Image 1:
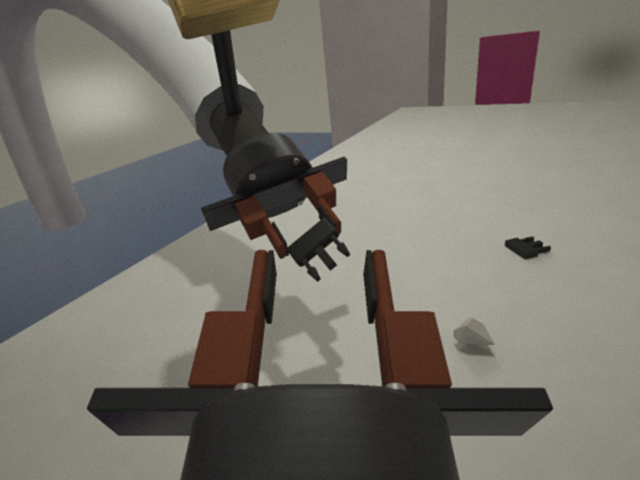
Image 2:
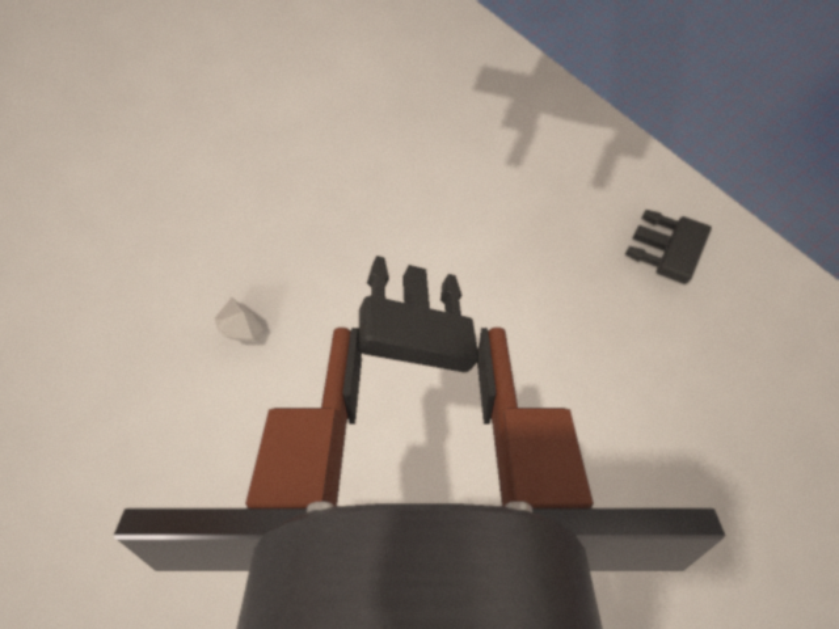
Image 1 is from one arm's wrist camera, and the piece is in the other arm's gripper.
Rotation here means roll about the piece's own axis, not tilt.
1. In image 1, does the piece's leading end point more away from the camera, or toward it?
toward
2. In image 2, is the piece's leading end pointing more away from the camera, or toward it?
away
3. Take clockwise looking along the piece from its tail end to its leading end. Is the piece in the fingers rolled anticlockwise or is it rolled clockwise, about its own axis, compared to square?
clockwise
